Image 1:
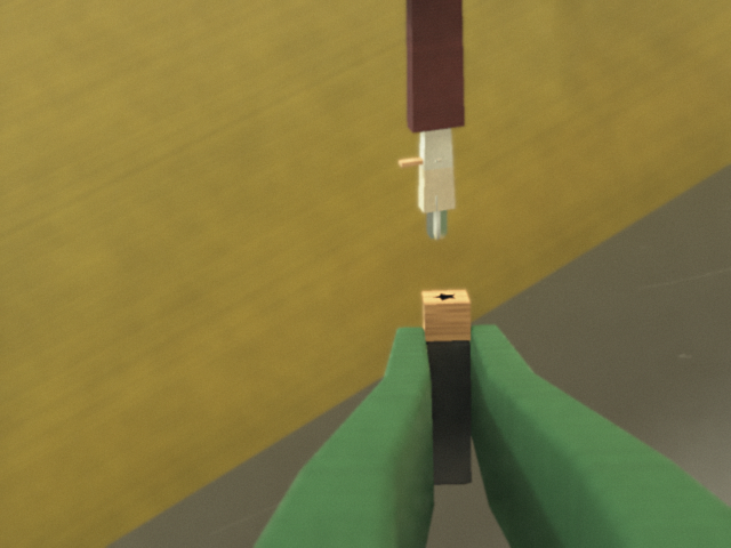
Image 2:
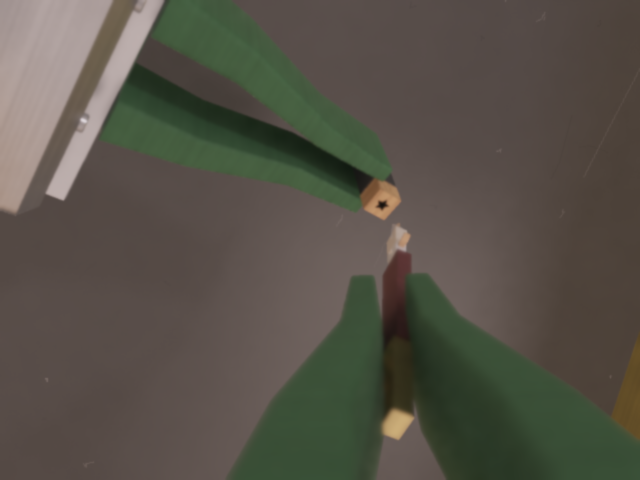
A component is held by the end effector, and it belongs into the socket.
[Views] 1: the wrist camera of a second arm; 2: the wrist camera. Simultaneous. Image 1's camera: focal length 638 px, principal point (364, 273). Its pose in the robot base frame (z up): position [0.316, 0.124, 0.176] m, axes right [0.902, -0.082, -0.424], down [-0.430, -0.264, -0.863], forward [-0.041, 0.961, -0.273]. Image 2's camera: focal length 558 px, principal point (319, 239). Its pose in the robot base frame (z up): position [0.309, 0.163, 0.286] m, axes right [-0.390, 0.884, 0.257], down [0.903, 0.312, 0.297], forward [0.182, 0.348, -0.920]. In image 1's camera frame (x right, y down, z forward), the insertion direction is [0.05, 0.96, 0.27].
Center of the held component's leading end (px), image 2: (396, 226)
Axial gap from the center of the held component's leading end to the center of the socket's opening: 11.0 mm
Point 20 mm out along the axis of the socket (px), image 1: (443, 189)
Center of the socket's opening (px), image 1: (445, 296)
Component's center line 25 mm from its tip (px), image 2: (396, 273)

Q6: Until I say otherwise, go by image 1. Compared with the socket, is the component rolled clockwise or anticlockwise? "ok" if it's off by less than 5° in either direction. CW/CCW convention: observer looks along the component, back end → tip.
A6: Anticlockwise

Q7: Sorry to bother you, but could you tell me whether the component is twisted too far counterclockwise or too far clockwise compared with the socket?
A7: Counterclockwise
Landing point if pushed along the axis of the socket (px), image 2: (389, 204)
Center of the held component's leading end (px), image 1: (437, 237)
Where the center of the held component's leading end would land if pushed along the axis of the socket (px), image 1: (438, 294)

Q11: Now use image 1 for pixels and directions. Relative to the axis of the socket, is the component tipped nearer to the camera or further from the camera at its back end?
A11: Nearer
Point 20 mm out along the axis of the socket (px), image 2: (395, 246)
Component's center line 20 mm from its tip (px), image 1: (435, 132)
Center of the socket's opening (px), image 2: (382, 205)

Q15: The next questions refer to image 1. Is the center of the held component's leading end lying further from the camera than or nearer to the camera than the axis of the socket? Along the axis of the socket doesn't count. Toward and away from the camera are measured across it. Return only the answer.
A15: Further

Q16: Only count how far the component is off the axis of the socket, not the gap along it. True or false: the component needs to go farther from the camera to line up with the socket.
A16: False

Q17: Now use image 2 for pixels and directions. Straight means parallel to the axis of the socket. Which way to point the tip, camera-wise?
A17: Toward the camera.

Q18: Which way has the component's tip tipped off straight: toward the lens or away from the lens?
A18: Away from the lens, by 13°.

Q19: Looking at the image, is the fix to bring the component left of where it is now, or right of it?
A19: The fix is to bring it left.

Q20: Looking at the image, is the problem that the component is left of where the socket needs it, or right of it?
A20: It's right of it.
